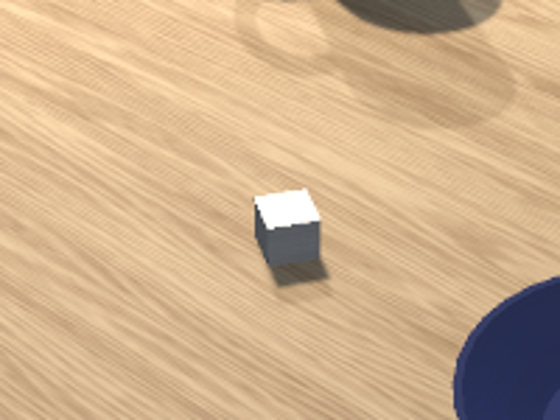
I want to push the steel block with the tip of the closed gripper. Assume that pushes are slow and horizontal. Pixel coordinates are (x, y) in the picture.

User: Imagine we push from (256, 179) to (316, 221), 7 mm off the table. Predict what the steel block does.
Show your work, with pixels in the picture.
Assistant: In the picture, it goes mostly right.
The center of mass is at (287, 227).
The push's line passes above the center of mass.
Pushing right, above the center of mass, turns it clockwise.
Answer: It slides, and turns clockwise by about 55° (seen from above).
